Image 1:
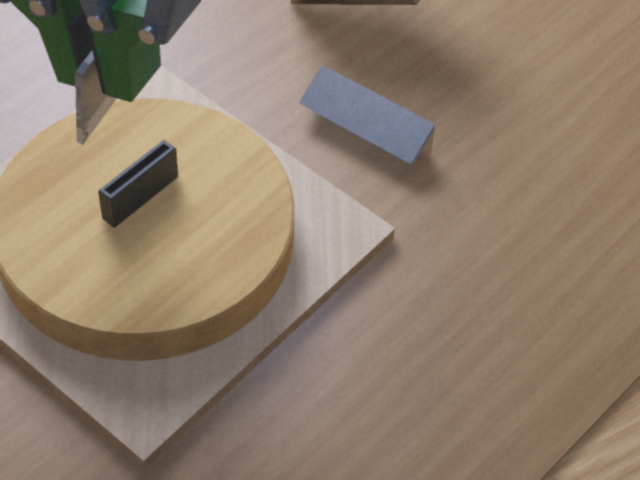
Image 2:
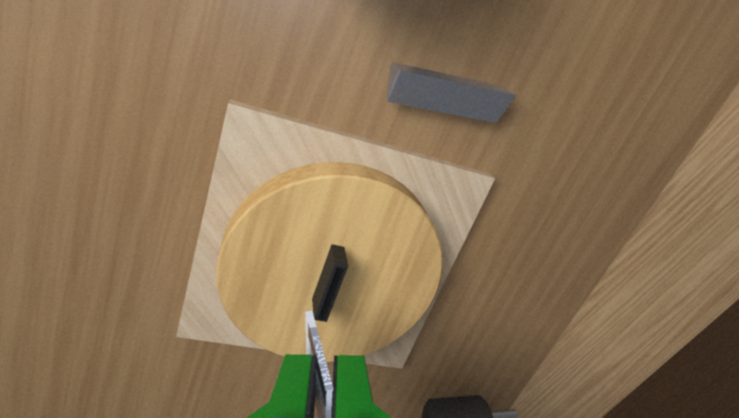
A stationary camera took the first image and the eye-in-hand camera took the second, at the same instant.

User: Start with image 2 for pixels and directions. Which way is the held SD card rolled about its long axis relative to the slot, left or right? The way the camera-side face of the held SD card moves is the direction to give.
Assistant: left

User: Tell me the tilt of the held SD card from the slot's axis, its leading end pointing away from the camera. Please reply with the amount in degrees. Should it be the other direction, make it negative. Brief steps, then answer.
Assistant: Leading end at (308, 337)
30 mm back along its center line: (327, 412)
If it were straight, that would be at (313, 411)
The difference has a component of 4.2 px farther from the camera
At about 2.39 px/mm, that's 4.2 / 2.39 = 1.8 mm
Its tail end leans asin(1.8 / 30) = 3° that way, so its leading end points closer to the camera
Answer: -3
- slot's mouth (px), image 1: (137, 168)
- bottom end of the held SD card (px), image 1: (101, 114)
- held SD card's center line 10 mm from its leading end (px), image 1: (101, 93)
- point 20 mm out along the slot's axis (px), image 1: (132, 123)
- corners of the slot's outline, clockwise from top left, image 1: (103, 189), (163, 142), (170, 147), (110, 194)
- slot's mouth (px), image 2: (330, 294)
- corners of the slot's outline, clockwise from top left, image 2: (336, 267), (344, 268), (324, 319), (317, 318)
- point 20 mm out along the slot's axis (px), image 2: (335, 330)
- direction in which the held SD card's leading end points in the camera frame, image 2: [-0.28, -0.50, 0.82]
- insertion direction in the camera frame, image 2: [-0.16, -0.46, 0.87]
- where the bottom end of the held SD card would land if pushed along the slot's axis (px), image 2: (306, 299)
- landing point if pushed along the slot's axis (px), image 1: (107, 161)
